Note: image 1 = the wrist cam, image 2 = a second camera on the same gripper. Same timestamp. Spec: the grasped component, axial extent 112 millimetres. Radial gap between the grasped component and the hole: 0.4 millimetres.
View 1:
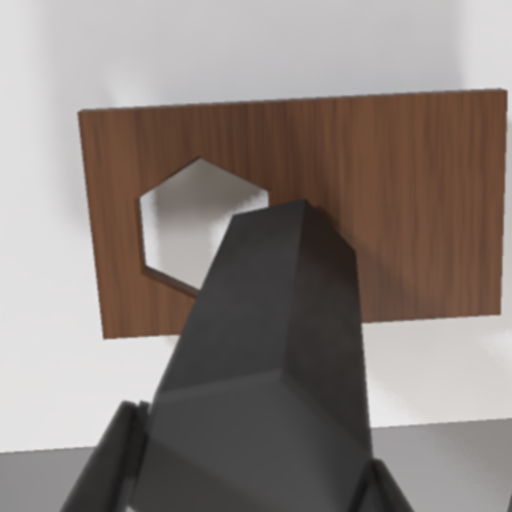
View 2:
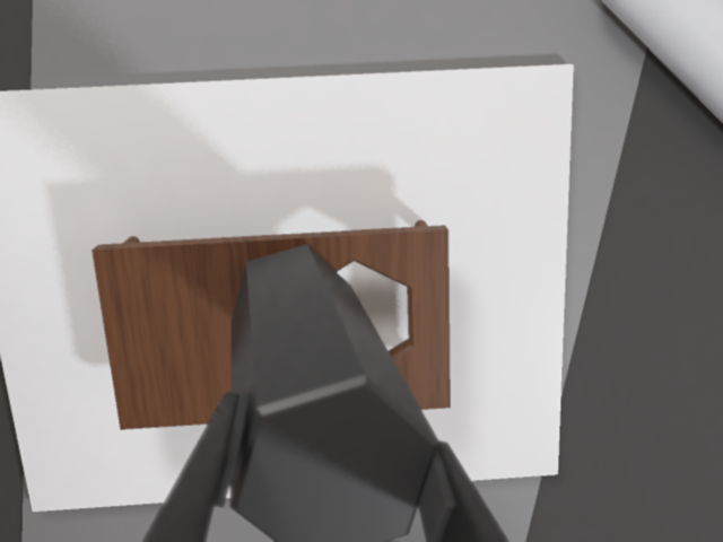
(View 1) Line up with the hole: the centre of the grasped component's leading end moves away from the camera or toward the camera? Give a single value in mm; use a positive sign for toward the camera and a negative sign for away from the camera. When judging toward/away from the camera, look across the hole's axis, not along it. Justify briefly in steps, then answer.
View 1: leading end at [284, 265], hole at [205, 232]
View 2: leading end at [291, 302], hole at [357, 321]
Let g be the gap along the axis, d the offset away from view 1's camera, and s the offset to the right in view 1
s ≈ 22.0 mm
In view 1 it looks 6.5 mm out along the axis: 0.26 g + 0.95 d - 0.17 s = 6.5
In view 2 it looks -9.5 mm out along the axis: 0.35 g - 0.93 d - 0.09 s = -9.5
Solving: g = 4.1 mm, d = 9.6 mm
=> 9.6
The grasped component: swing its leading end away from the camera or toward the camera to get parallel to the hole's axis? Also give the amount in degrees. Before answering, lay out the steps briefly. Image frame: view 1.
Leading end at [284, 265]
50 mm back along its center line: [272, 333]
If it were straight, that would be at [297, 328]
The difference has a component of 4.2 px away from the camera
At about 4.07 px/mm, that's 4.2 / 4.07 = 1.0 mm
Its back end leans asin(1.0 / 50) = 1° that way, so its leading end points toward the camera
=> away, 1 degree
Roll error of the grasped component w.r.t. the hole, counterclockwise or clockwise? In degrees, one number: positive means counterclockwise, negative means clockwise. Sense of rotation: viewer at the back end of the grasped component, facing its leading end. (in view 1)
-19
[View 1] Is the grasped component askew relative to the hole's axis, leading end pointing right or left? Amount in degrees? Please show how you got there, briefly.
Leading end at [284, 265]
50 mm back along its center line: [272, 333]
If it were straight, that would be at [297, 328]
The difference has a component of 25.1 px left
At about 4.35 px/mm, that's 25.1 / 4.35 = 5.8 mm
Its back end leans asin(5.8 / 50) = 7° that way, so its leading end points right
=> right, 7 degrees
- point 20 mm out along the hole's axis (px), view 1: [203, 252]
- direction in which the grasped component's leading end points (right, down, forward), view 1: [0.06, -0.31, 0.95]
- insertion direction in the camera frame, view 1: [-0.06, -0.28, 0.96]
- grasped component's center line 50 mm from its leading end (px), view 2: [305, 356]
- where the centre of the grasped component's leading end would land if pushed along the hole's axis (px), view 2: [291, 298]
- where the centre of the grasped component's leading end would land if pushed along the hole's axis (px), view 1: [283, 261]
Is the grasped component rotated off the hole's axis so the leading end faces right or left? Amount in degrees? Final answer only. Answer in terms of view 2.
left, 7 degrees
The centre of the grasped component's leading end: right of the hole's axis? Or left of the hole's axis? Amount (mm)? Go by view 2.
left, 22.3 mm
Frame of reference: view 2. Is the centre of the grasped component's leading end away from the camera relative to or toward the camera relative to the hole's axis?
toward
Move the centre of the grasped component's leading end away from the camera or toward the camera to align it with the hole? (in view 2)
away
